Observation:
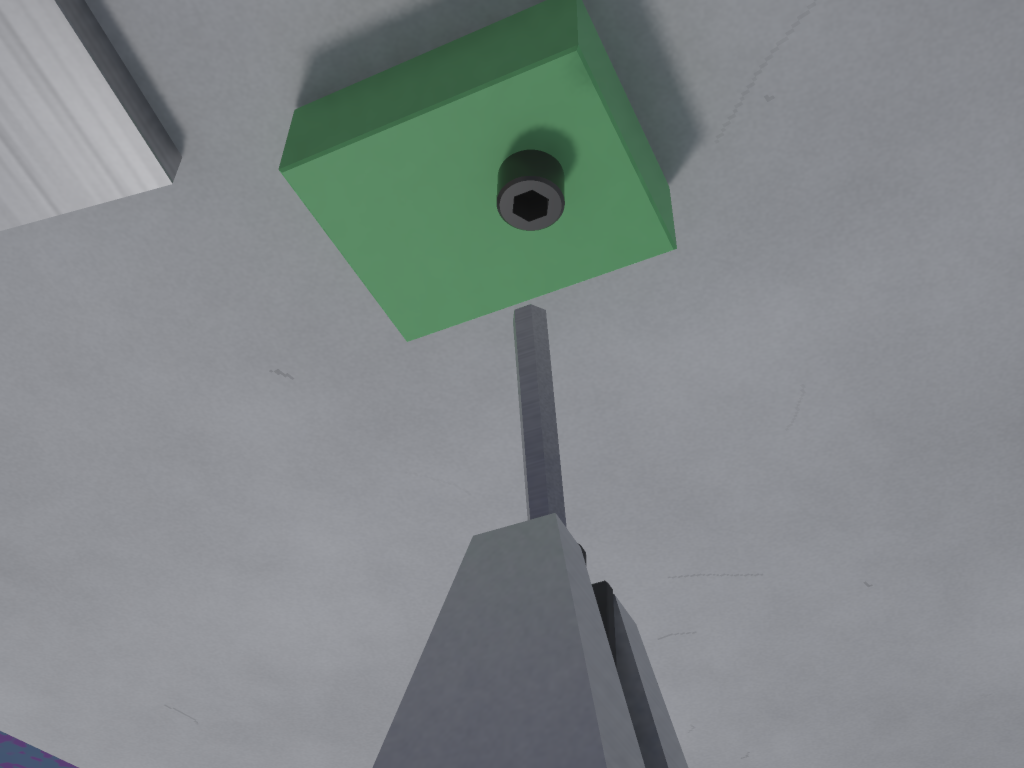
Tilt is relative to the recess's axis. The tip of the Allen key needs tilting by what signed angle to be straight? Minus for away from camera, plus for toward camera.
-9°
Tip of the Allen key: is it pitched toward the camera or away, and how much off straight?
Toward, 9°
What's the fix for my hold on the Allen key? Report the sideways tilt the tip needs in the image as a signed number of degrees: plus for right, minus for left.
4°
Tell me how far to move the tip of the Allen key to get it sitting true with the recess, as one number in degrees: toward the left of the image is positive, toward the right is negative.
-4°
